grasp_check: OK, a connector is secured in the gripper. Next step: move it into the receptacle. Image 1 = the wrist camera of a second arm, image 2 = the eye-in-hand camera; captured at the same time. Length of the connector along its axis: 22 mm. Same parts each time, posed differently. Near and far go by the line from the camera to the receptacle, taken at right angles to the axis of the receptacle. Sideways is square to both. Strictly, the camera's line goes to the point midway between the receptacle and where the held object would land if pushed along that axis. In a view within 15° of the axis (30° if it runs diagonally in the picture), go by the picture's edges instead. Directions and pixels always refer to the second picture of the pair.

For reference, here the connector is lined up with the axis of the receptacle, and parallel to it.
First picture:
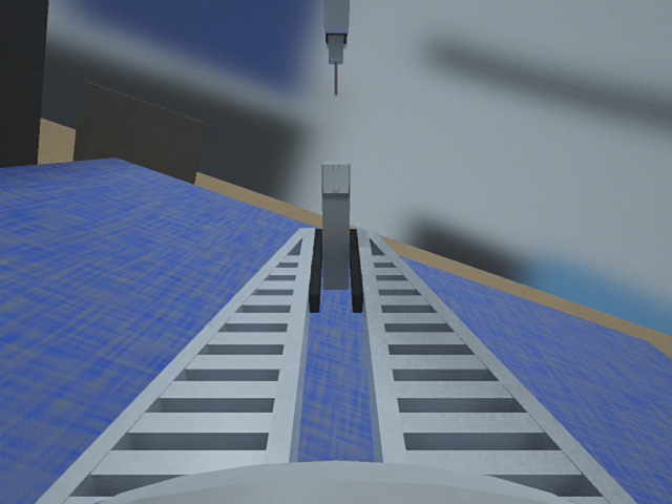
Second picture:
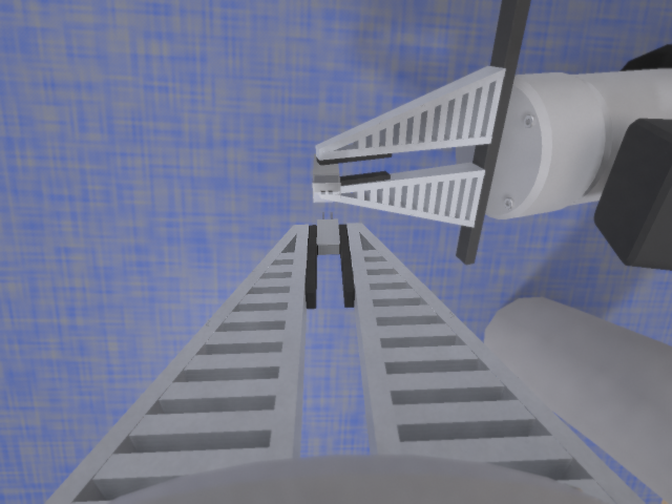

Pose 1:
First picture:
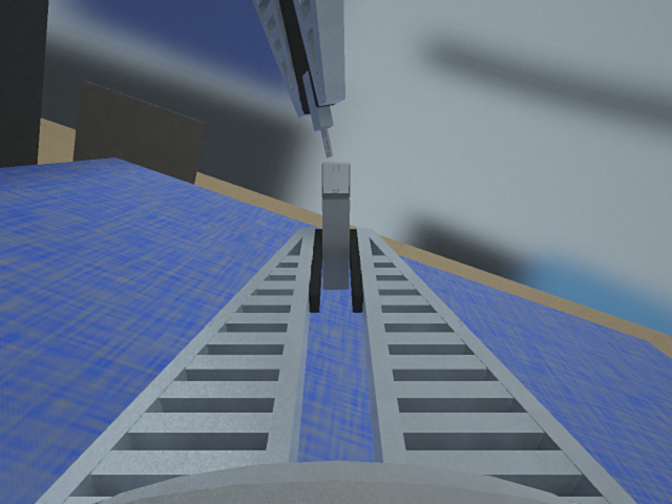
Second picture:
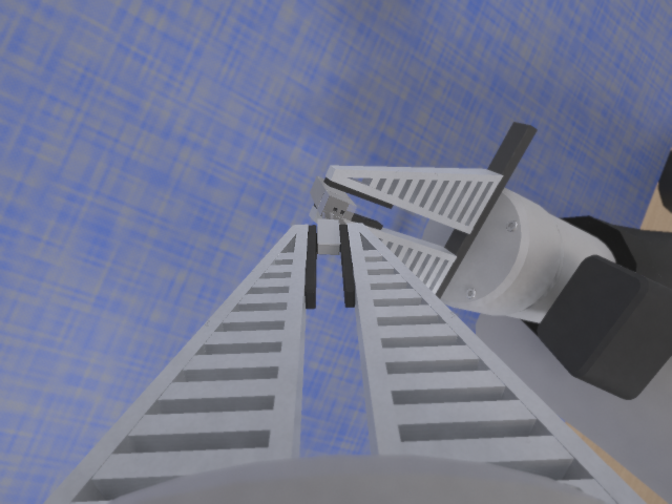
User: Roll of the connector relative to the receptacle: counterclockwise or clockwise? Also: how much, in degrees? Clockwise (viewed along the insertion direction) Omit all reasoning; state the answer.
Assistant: 21° counterclockwise
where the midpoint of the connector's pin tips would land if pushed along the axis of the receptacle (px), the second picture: [326, 212]
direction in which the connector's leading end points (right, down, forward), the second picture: [-0.03, -0.53, 0.85]
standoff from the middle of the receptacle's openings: 1.3 mm
